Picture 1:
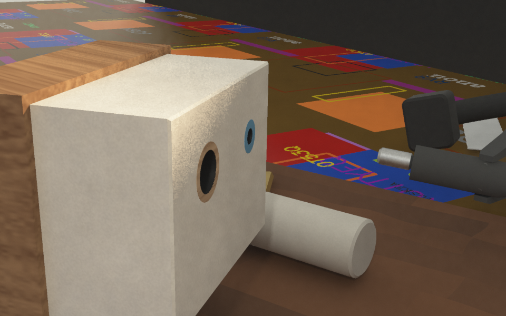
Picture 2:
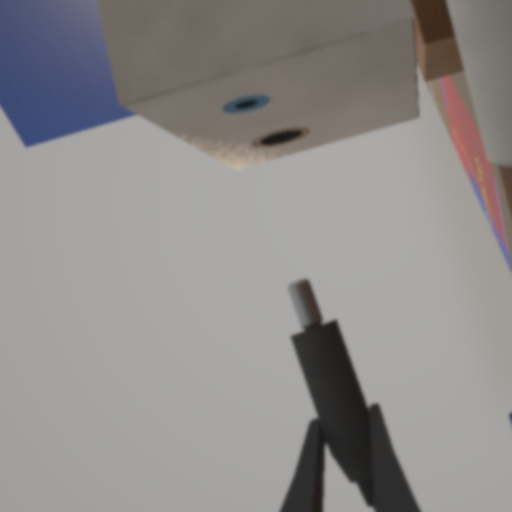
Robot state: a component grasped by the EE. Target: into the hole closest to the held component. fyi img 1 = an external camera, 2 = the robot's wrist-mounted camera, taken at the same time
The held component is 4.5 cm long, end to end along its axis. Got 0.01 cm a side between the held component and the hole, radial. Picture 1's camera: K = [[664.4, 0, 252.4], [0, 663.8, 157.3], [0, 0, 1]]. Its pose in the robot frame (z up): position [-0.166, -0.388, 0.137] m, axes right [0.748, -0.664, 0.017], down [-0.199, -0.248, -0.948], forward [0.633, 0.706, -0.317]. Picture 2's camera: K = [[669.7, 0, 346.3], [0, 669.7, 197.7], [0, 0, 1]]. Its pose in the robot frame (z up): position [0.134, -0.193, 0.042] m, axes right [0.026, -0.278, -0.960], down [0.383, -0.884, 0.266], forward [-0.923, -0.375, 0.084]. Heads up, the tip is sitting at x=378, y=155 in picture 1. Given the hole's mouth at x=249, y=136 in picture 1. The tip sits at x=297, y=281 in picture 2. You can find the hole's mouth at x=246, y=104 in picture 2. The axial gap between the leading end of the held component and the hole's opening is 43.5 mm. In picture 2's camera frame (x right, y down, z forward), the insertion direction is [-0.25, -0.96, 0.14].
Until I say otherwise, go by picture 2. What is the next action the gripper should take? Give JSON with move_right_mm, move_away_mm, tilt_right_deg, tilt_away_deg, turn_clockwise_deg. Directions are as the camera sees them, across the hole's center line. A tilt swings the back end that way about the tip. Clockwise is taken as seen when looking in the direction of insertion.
{"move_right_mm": -1.6, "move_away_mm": 0.3, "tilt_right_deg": -5, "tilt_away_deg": 1, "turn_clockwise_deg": 0}
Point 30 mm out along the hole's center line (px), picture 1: x=337, y=145
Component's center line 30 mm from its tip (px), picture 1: x=474, y=174
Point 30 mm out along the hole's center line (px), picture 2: x=276, y=225
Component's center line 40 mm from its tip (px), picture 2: x=357, y=453
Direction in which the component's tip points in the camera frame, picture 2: [-0.34, -0.93, 0.16]
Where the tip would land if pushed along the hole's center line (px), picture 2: x=252, y=102
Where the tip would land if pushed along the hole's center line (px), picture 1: x=249, y=140
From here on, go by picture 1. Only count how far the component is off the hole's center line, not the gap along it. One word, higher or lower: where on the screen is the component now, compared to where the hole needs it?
lower
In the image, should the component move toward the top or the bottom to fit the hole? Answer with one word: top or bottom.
top
